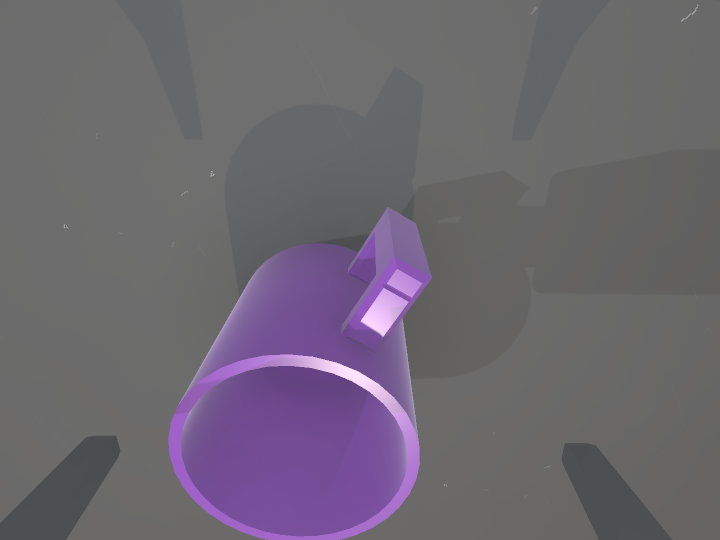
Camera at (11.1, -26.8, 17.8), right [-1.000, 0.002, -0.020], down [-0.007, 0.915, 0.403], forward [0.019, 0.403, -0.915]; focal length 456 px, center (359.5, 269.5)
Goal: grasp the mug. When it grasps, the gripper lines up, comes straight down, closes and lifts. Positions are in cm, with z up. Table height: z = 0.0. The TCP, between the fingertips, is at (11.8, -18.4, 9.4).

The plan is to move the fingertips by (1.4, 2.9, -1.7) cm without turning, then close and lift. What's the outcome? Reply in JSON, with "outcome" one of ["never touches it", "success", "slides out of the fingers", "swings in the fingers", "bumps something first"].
{"outcome": "success"}

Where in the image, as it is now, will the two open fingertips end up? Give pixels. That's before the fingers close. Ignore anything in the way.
(122, 472) and (477, 478)
